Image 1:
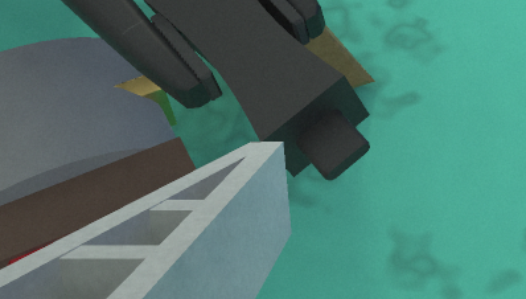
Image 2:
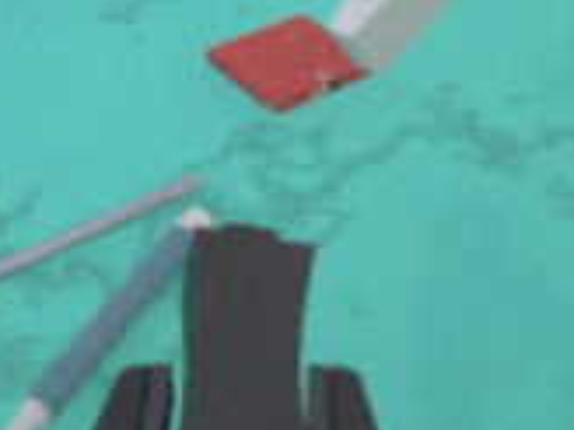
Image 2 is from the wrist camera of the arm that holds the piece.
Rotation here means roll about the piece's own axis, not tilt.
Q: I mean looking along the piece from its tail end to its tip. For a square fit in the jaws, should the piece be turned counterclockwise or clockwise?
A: counterclockwise

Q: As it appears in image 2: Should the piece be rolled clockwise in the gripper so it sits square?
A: no

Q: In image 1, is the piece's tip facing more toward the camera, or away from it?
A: toward

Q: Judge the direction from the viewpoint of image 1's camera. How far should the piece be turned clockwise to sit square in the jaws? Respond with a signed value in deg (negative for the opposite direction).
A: 10.9
